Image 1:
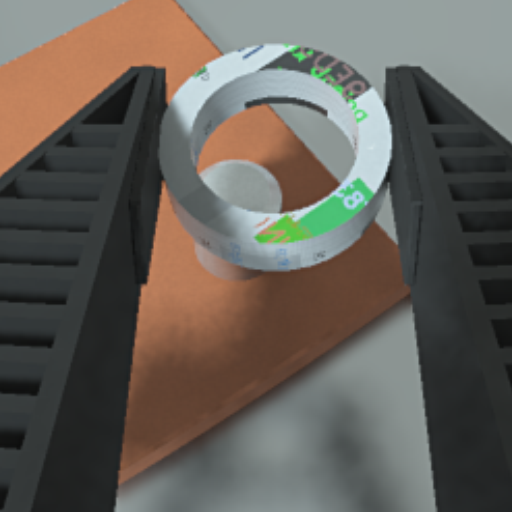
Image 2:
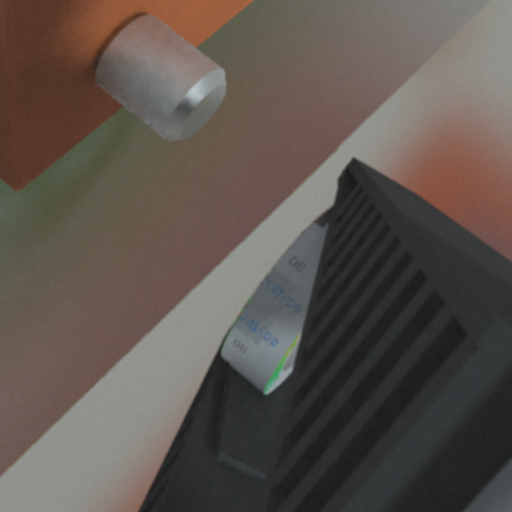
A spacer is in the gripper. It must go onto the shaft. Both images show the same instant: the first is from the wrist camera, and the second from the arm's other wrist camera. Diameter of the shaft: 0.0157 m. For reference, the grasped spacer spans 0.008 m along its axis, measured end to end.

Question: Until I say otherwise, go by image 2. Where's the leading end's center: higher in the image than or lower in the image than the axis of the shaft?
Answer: lower
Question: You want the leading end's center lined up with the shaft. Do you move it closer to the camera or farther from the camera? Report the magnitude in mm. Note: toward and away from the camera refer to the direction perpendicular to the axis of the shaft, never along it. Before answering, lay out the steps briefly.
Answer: Image 2: leading end at [285, 278], shaft at [203, 111]
Image 1: leading end at [277, 170], shaft at [234, 192]
Let g be the gap along the axis, d the offset away from image 2's camera, and s the offset downward in image 2
s ≈ 12.6 mm
In image 2 it looks 25.8 mm out along the axis: 0.96 g + 0.28 d - 0.01 s = 25.8
In image 1 it looks 2.6 mm out along the axis: 0.52 g + 0.74 d - 0.42 s = 2.6
Solving: g = 30.1 mm, d = -10.5 mm
Answer: farther, 10.5 mm
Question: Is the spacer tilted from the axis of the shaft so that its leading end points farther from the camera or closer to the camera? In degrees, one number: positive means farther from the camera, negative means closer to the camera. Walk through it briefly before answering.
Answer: If it were straight, the spacer would be seen about 85° from end-on
It's seen about 81° from end-on
Its tail end leans 85 - 81 = 4° closer to the camera, so its leading end points farther from the camera
Answer: +4
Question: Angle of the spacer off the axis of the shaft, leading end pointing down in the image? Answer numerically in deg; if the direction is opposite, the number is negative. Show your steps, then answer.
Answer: Leading end at [285, 278]
10 mm back along its center line: [336, 319]
If it were straight, that would be at [336, 319]
The difference has a component of 1.1 px up in the image
At about 6.67 px/mm, that's 1.1 / 6.67 = 0.2 mm
Its tail end leans asin(0.2 / 10) = 1° that way, so its leading end points down in the image
Answer: +1
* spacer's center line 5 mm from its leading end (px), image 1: [275, 151]
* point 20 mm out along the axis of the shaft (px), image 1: [230, 124]
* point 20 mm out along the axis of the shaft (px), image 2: [293, 183]
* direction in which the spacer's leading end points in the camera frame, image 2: [-0.78, -0.58, 0.24]
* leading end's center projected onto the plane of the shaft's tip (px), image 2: [141, 159]
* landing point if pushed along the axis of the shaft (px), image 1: [276, 270]
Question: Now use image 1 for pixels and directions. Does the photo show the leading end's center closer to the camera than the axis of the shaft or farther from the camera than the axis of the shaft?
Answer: closer
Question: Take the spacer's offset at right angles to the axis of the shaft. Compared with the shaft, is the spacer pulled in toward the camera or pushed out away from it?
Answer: Pulled in
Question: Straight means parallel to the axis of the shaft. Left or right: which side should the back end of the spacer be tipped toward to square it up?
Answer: Right
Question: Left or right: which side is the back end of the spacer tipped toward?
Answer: Left
